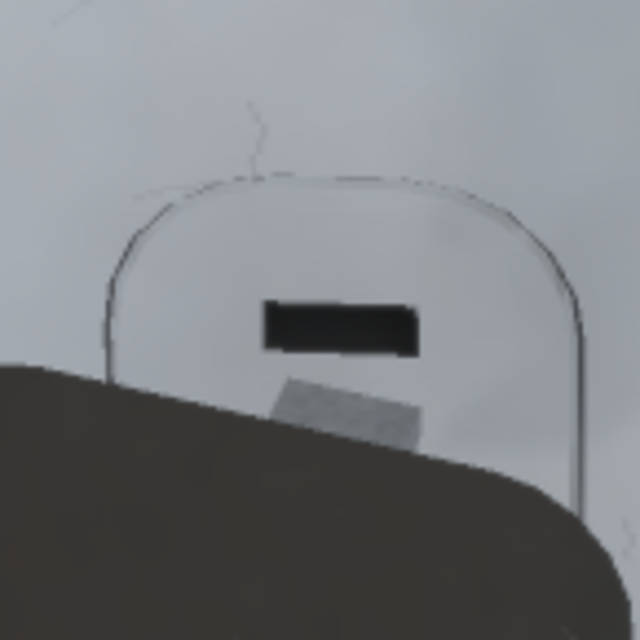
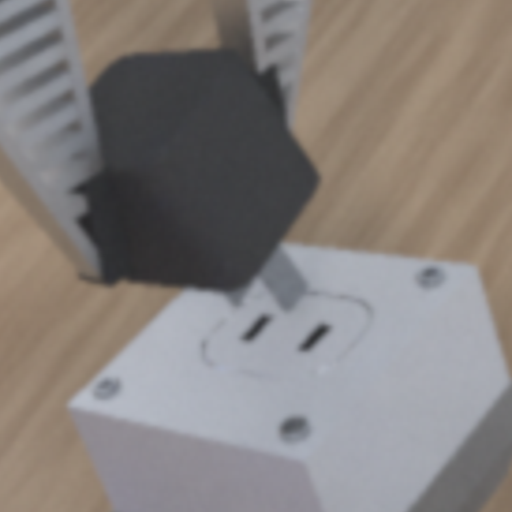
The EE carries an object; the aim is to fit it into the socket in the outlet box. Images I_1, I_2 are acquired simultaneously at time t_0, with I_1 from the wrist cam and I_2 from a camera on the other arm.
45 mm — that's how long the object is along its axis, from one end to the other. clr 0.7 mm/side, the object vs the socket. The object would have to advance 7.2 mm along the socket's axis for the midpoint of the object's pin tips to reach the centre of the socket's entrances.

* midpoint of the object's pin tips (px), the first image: (349,527)
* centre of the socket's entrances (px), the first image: (342,438)
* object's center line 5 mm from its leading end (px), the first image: (323,592)
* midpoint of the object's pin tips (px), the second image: (270,297)
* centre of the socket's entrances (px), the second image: (285,332)
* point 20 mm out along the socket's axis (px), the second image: (250,238)
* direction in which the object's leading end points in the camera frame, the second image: [0.56, 0.68, 0.47]
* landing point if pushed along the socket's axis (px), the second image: (283,330)
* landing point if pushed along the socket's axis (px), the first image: (351,426)

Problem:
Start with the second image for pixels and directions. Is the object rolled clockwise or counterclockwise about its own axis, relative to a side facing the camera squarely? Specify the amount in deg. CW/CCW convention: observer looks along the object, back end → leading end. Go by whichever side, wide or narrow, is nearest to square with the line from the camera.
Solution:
counterclockwise, 32 degrees

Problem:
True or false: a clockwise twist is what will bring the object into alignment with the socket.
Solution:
False

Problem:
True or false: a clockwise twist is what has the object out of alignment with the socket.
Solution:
True

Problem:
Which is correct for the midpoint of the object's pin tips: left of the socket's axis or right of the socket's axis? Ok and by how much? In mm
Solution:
left, 0.2 mm

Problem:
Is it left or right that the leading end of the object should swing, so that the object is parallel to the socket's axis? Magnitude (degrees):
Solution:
left, 13 degrees

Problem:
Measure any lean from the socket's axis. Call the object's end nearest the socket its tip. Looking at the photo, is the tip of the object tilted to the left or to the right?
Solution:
To the right.

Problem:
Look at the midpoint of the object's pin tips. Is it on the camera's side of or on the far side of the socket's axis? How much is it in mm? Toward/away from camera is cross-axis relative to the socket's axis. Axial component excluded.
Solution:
far side, 0.8 mm

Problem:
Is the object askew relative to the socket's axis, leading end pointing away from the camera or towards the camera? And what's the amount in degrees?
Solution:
away, 5 degrees

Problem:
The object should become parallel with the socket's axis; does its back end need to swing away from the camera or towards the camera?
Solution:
away

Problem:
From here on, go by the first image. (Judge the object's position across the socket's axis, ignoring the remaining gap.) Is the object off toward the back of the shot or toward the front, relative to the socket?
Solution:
Toward the front
